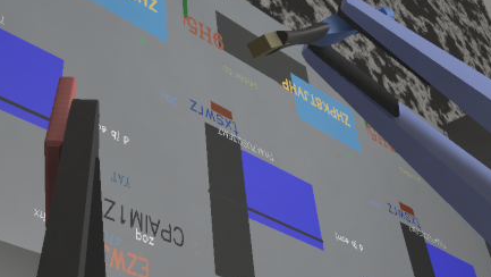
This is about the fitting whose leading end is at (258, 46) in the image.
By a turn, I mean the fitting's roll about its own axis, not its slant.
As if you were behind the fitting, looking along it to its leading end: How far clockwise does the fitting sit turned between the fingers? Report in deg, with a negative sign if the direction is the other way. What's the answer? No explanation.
-18
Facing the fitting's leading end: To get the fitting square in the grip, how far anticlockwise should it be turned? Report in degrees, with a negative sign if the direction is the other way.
18
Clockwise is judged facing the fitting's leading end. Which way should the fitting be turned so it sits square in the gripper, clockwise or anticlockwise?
Anticlockwise
